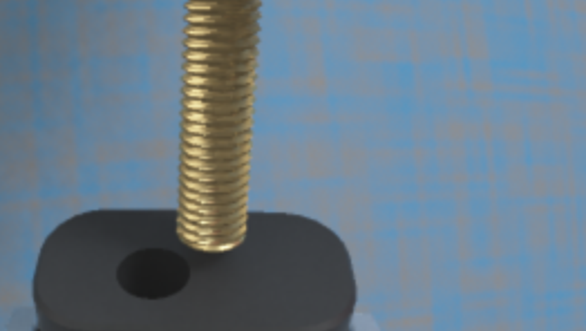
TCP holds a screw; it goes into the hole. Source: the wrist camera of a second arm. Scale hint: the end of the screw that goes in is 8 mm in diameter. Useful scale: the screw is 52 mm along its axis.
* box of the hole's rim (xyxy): [116, 248, 190, 299]
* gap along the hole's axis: 2.5 mm
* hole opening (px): (153, 272)
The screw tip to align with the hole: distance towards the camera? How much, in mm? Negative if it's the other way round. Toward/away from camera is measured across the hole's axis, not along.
3.5
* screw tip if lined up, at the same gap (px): (152, 256)
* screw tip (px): (211, 235)
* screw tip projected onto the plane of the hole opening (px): (210, 251)
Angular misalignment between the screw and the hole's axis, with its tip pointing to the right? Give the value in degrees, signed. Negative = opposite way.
-1.0
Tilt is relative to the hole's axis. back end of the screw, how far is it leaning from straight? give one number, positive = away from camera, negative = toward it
+11.0°
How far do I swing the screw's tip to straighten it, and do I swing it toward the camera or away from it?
11.0°, away from the camera
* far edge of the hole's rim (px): (154, 247)
